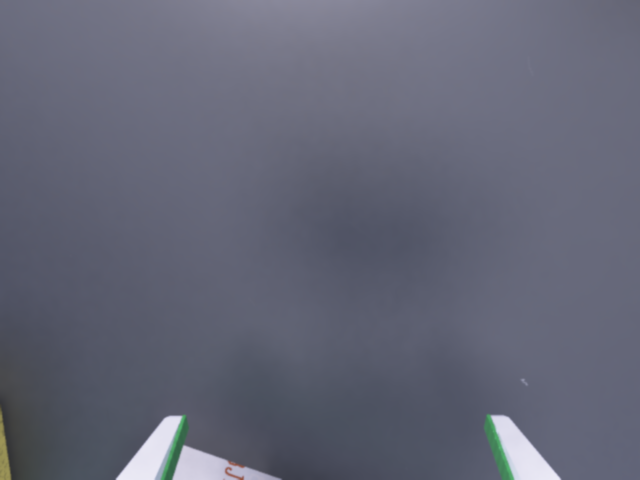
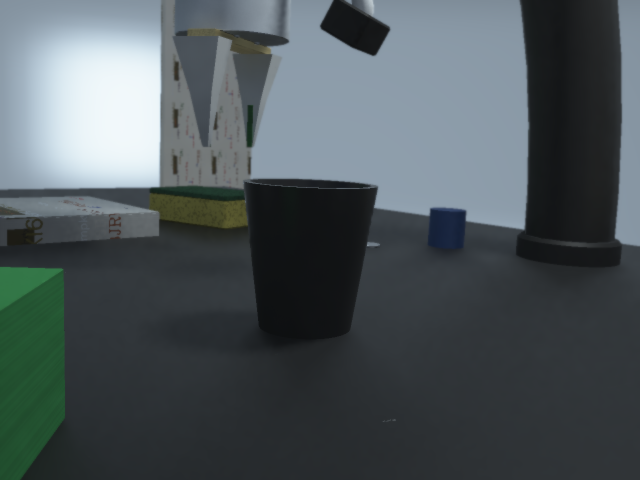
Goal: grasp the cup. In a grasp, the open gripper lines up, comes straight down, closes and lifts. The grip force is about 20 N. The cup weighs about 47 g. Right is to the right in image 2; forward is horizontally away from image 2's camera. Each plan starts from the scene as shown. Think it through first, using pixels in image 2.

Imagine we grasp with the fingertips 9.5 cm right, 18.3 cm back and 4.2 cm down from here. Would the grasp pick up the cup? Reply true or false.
Open fingertips: (352, 257) and (387, 239)
Their height above the table: 4.6 cm
Way in: clear.
The fingers overlap it by 2.9 cm from their tips.
They only catch its edge, so the first finger pushes it aside.
Answer: false

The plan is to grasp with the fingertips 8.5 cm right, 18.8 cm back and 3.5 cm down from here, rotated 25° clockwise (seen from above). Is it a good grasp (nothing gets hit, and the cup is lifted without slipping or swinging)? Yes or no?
Open fingertips: (303, 237) and (397, 228)
Their height above the table: 5.3 cm
Way in: clear.
The fingers overlap it by 2.1 cm from their tips.
They meet a corner or a slope.
That's too steep for friction to hold.
Answer: No
